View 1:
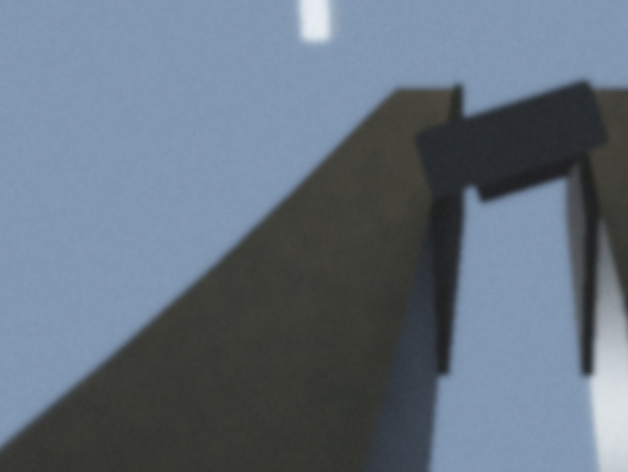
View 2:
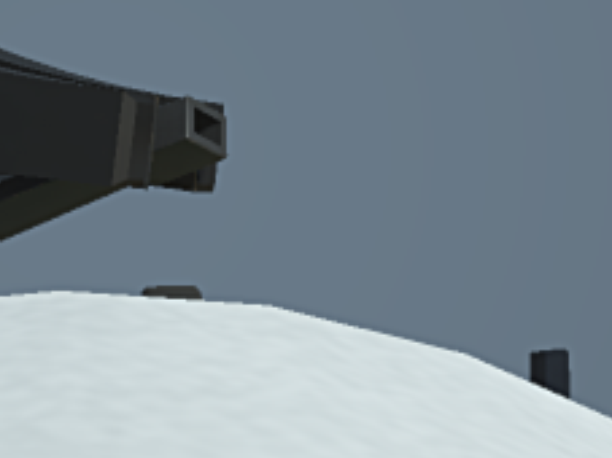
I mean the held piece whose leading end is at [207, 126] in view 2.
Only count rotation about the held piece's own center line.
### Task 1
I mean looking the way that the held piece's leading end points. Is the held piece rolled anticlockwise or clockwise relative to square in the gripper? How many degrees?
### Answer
anticlockwise, 18°
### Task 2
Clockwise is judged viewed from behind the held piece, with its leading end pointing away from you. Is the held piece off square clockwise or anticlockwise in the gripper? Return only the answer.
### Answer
anticlockwise
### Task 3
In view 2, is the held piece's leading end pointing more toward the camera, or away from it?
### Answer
toward
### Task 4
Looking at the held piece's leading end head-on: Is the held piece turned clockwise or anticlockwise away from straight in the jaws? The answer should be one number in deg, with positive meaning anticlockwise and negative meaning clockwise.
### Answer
-18
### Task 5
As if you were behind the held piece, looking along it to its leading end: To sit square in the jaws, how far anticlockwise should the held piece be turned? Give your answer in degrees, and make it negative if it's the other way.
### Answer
-18
